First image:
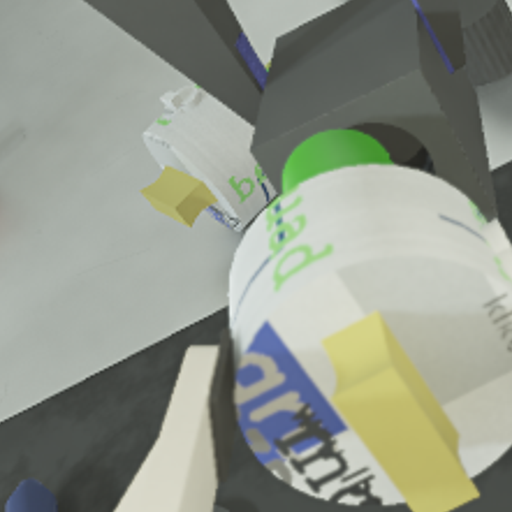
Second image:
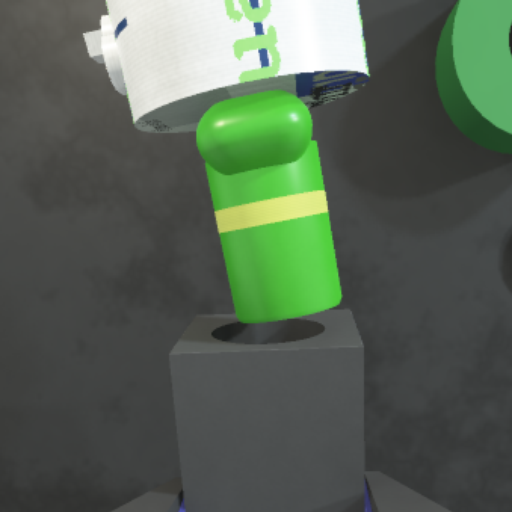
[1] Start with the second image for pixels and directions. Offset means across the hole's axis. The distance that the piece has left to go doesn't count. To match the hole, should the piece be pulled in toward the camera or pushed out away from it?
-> Pushed out
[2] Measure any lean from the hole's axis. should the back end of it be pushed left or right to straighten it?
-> right
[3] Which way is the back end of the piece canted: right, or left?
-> It's canted left.
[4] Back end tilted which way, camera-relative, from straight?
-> Away from the camera.
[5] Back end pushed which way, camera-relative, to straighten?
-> Toward the camera.
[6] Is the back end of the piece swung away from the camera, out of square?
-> Yes
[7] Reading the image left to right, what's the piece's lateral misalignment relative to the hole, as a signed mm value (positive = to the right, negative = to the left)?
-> +4.0 mm
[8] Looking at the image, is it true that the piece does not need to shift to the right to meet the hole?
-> Yes
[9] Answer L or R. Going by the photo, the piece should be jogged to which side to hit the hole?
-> L
